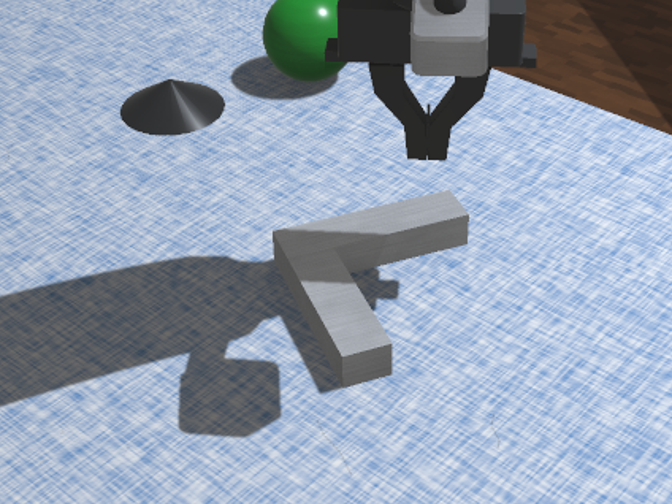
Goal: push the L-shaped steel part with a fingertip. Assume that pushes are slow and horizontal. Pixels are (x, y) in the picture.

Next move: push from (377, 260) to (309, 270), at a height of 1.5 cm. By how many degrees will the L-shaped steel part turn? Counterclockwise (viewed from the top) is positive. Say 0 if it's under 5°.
0
